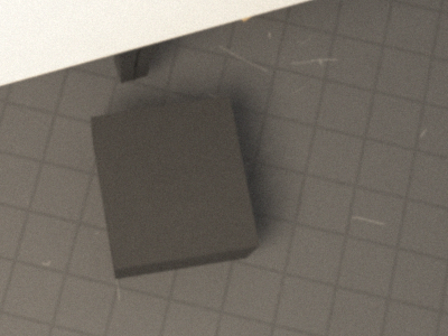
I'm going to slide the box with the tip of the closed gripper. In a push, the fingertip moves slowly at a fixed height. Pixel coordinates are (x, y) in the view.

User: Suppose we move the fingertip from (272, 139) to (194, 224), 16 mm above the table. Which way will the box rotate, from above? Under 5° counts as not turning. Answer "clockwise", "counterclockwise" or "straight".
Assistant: clockwise
